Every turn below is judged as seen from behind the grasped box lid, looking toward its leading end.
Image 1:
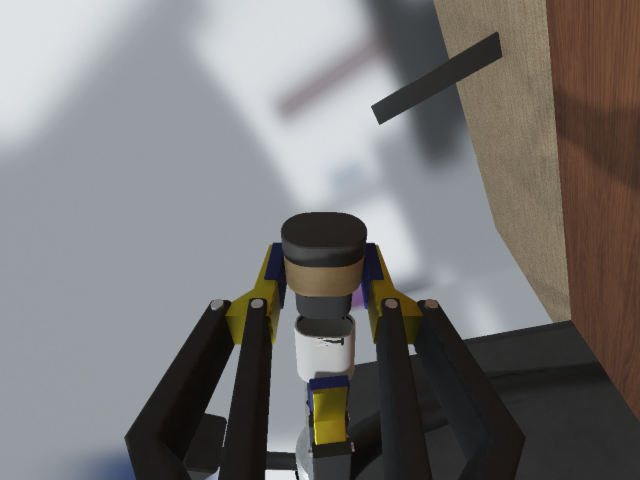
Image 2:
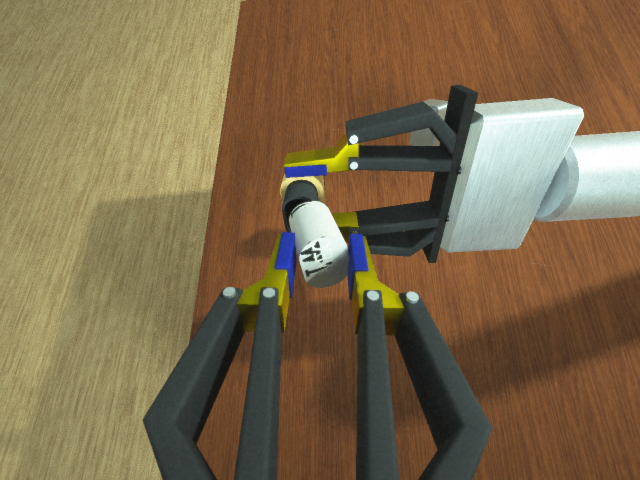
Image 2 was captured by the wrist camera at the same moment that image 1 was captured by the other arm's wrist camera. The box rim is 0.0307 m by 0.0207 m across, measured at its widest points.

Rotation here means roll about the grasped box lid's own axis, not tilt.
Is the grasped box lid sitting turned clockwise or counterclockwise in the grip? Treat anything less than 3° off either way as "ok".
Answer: counterclockwise
